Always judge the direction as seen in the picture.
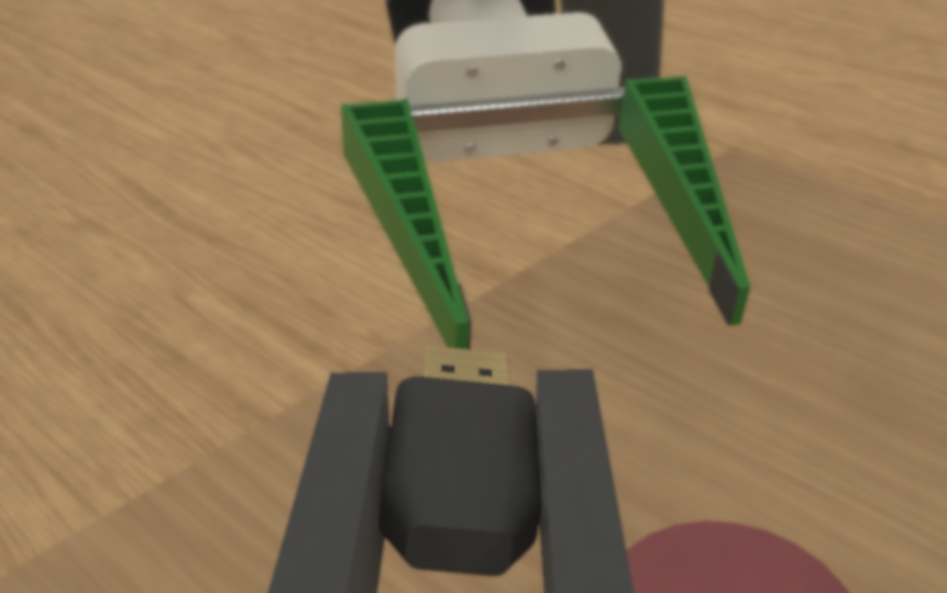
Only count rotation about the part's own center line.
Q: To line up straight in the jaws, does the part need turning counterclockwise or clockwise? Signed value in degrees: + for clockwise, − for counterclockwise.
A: -7.7
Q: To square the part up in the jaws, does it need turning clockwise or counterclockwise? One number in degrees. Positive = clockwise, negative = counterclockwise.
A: -7.7
